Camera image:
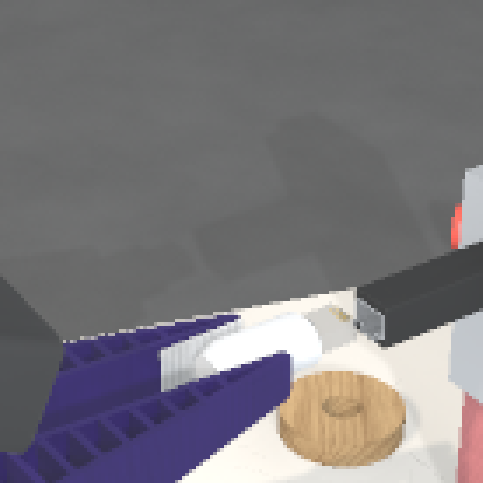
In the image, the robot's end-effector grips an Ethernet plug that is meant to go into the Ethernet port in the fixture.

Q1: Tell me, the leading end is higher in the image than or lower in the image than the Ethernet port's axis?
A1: higher
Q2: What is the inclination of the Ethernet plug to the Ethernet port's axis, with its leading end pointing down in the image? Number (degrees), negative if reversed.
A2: 0
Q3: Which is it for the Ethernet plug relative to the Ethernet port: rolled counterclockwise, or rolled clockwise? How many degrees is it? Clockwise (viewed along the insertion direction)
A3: Hard to tell from this view: somewhere between 15° clockwise and 22° counterclockwise. A closer look or another angle would help.
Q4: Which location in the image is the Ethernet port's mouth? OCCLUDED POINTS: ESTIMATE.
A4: [370, 318]
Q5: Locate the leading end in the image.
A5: [345, 321]
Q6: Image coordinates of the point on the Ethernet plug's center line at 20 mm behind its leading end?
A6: [289, 342]
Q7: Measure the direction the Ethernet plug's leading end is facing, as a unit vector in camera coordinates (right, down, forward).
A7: [0.83, -0.26, 0.50]
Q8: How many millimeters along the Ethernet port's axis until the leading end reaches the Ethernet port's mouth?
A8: 9.5 mm
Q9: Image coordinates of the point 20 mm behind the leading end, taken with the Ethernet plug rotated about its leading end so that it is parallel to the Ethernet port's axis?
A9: [289, 342]
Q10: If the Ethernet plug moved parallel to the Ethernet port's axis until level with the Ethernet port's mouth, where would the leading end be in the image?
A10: [370, 311]
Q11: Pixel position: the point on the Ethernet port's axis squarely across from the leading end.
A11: [344, 328]
